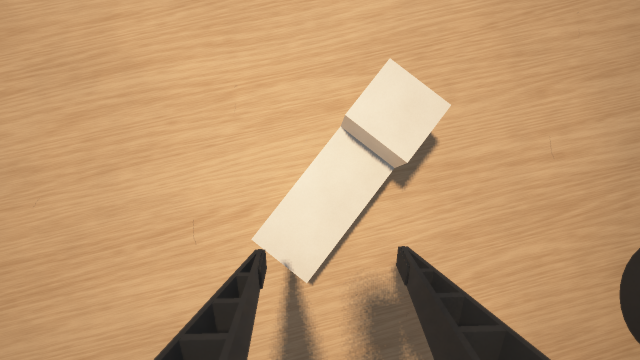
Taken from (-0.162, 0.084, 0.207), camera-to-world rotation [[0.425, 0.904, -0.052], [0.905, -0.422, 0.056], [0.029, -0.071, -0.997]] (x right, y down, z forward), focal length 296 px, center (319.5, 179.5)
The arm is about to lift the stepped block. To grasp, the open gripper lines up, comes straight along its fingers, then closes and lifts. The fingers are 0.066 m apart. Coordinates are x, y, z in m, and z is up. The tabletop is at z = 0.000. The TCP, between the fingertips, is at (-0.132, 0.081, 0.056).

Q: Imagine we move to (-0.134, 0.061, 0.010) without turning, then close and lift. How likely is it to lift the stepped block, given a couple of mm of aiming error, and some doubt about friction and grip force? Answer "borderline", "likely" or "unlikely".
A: unlikely

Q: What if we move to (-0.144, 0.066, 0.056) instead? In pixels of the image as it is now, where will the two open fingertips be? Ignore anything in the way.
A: (228, 249) and (359, 247)

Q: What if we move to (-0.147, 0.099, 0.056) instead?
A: (285, 216) and (414, 214)

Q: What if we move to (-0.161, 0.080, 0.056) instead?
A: (240, 206) and (370, 204)

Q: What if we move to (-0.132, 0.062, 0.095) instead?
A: (202, 302) and (381, 297)
